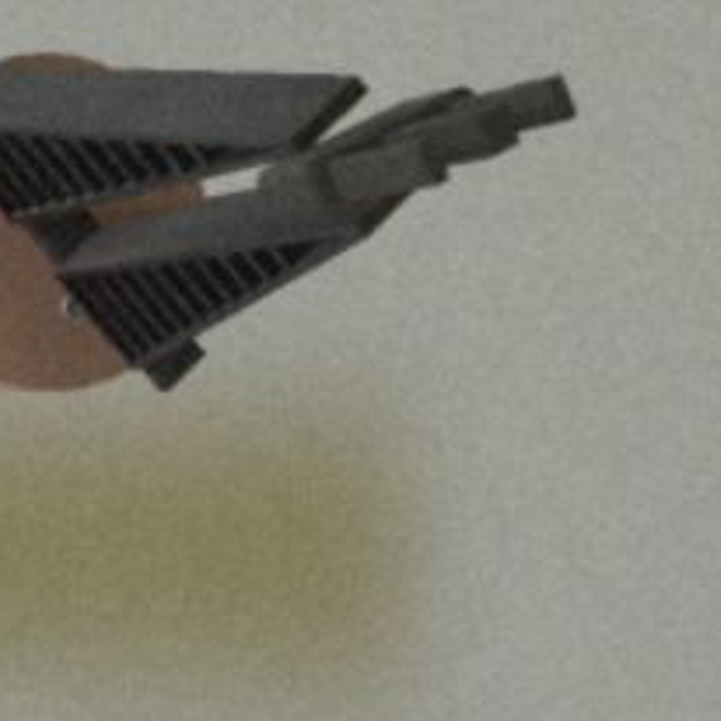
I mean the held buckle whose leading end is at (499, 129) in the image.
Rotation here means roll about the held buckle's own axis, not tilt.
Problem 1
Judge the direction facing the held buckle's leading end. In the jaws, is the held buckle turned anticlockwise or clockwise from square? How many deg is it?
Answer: Clockwise, 17°
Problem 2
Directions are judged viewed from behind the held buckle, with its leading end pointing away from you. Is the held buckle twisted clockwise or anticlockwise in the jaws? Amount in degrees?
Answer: Anticlockwise, 17°
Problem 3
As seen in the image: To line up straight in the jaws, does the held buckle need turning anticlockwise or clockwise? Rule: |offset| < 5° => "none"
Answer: Anticlockwise
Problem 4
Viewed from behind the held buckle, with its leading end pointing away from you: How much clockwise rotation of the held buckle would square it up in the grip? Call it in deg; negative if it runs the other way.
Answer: 17
